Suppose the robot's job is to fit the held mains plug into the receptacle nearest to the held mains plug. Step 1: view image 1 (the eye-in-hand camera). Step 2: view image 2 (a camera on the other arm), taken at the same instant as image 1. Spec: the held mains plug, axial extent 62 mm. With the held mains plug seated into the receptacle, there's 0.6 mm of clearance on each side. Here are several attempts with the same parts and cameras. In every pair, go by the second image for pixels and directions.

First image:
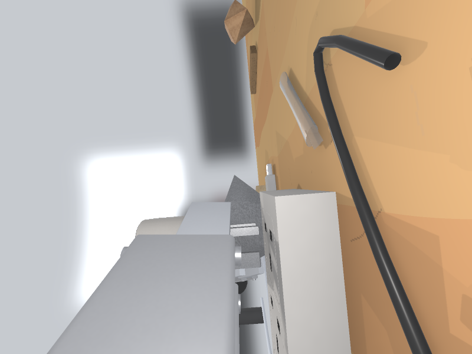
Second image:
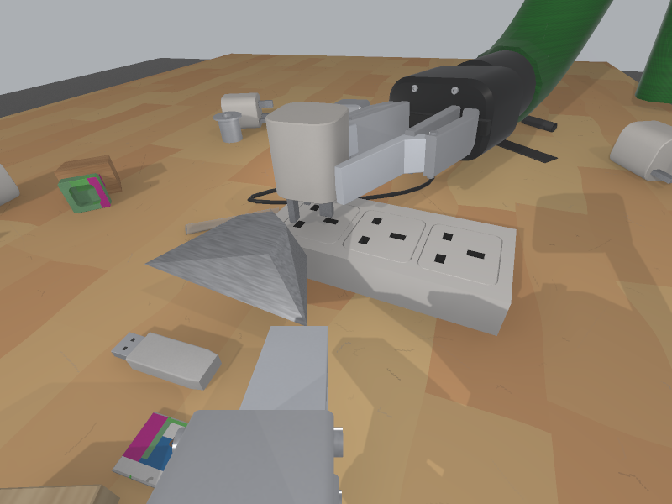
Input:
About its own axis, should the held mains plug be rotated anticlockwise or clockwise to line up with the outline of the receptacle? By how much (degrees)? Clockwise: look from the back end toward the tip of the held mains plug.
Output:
6° clockwise
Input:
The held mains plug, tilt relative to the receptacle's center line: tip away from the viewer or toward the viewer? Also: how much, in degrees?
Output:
0°
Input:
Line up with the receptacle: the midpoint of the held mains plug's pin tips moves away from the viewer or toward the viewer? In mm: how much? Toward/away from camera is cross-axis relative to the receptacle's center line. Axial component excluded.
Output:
2 mm away
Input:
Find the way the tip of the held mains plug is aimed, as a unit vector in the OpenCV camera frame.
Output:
[0.03, 0.78, 0.62]

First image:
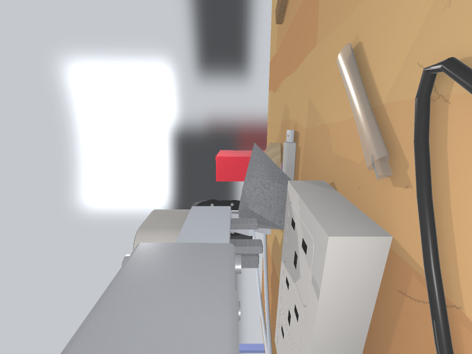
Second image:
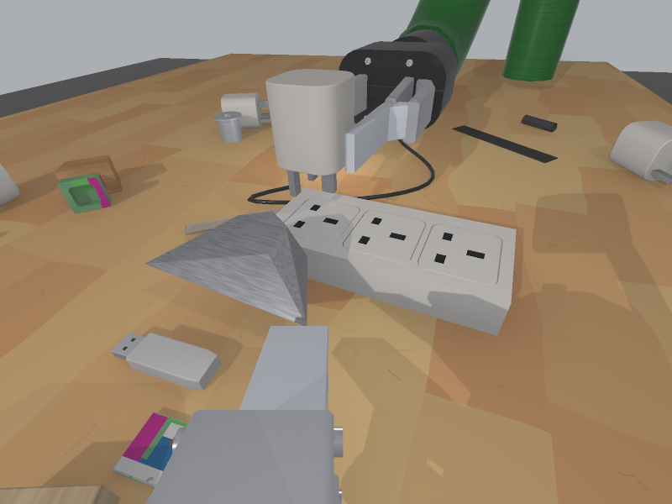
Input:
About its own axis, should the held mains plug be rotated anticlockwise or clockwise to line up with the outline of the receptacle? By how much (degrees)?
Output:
0°
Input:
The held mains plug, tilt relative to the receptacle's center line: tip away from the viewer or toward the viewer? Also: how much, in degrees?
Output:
0°
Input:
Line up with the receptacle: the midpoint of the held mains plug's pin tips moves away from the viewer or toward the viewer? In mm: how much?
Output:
0 mm
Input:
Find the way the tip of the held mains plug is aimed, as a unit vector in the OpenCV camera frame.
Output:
[0.03, 0.78, 0.62]

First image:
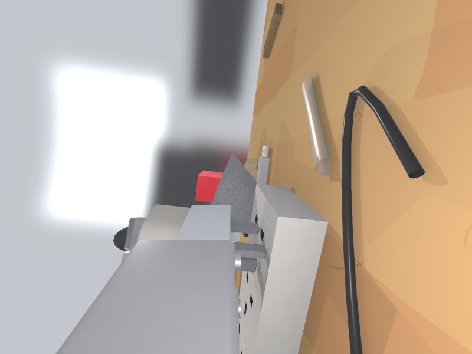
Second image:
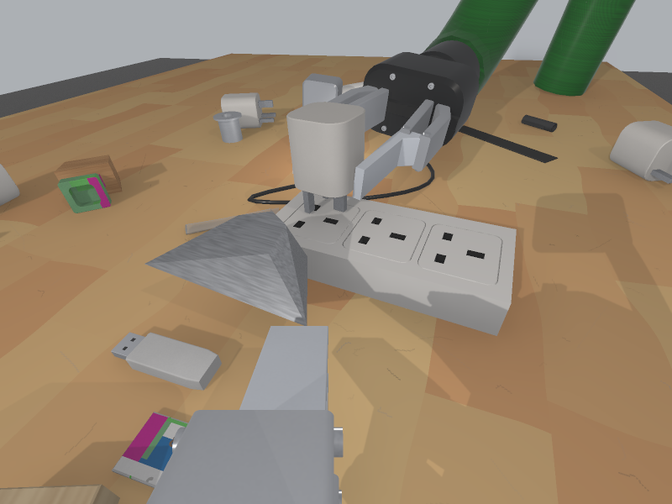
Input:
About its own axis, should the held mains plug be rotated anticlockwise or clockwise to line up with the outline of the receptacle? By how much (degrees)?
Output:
6° anticlockwise
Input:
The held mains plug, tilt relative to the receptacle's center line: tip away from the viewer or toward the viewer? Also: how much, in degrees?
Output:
0°
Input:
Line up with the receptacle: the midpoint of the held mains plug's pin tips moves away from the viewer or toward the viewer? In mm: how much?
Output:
12 mm toward
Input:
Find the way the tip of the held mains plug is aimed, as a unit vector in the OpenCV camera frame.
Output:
[0.03, 0.78, 0.62]

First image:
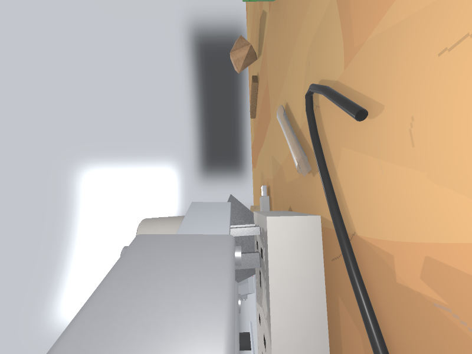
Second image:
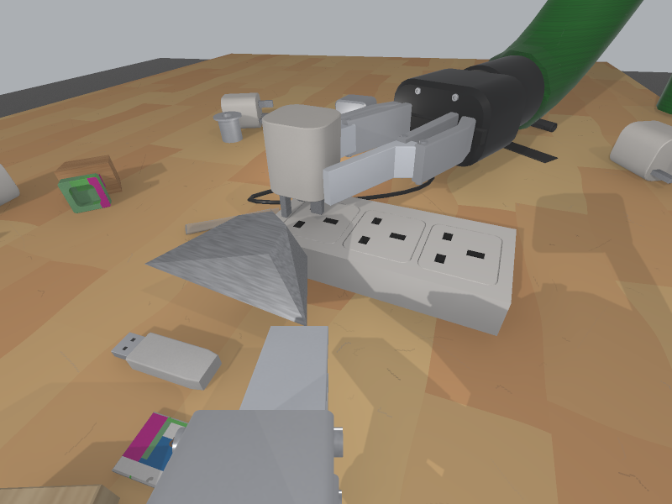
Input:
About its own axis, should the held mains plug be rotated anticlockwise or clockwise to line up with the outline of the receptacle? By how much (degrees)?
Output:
2° clockwise
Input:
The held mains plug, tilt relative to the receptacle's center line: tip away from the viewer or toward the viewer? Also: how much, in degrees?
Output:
1° away
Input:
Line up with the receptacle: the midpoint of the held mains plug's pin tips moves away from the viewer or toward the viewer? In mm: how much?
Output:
11 mm toward
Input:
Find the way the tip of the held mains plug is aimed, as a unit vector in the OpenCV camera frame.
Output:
[-0.01, 0.77, 0.63]
